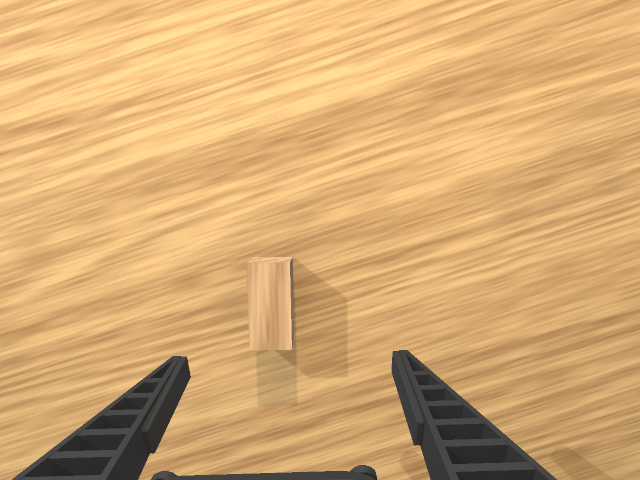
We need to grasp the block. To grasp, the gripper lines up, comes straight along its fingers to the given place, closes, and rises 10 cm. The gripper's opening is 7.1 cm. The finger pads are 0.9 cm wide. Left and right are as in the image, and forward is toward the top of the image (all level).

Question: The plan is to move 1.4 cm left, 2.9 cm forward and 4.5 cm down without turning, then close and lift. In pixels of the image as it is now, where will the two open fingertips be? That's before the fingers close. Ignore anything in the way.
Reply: (192, 264) and (341, 261)

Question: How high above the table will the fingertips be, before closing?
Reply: 1.7 cm

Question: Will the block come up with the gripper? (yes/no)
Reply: yes

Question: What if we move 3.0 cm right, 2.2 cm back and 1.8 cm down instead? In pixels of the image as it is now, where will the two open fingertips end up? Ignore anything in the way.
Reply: (281, 398) and (453, 393)

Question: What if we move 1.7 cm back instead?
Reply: (191, 413) and (390, 407)
